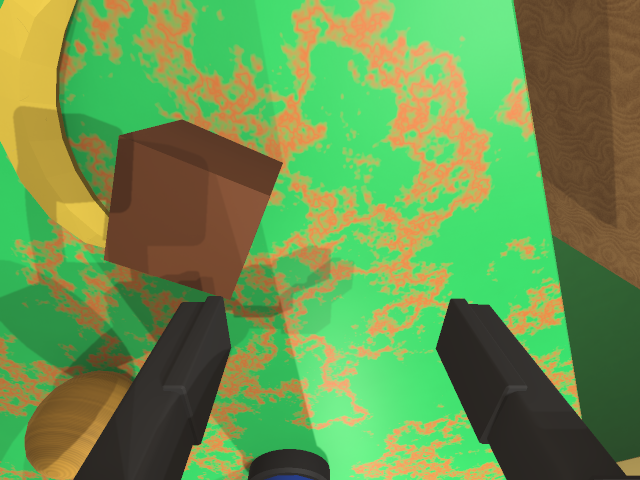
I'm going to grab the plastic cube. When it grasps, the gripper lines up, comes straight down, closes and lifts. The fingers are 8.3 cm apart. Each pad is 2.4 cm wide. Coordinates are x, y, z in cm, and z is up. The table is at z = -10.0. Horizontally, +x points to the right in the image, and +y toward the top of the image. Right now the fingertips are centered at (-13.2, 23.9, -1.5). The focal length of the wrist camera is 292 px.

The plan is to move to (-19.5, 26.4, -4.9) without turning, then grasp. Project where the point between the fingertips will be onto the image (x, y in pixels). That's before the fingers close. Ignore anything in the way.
(191, 229)

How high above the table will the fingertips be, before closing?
5.1 cm

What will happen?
It's held firmly, and lifts cleanly.

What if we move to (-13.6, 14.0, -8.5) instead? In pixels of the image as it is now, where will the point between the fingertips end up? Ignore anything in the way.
(320, 355)

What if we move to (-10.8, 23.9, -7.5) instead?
(369, 246)

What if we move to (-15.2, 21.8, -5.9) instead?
(292, 295)

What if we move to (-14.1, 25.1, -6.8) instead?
(312, 234)

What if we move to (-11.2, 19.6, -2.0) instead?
(373, 383)

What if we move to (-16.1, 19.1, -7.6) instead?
(282, 311)

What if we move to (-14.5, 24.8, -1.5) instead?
(300, 306)

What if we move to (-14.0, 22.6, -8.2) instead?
(314, 261)
